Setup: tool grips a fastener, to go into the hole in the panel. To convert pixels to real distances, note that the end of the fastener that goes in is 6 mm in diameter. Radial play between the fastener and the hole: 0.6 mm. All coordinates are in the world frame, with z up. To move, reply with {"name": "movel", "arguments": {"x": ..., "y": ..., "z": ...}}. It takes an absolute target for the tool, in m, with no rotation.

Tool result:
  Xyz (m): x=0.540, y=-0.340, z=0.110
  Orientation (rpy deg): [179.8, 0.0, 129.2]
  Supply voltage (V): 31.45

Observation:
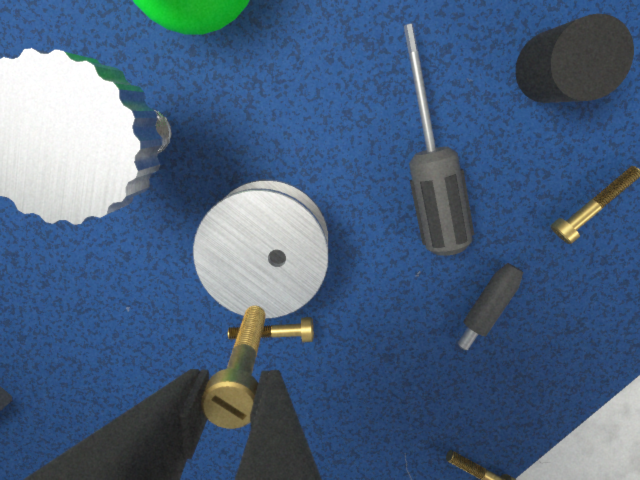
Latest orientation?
[179.8, 0.0, 129.2]
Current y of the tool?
-0.340 m
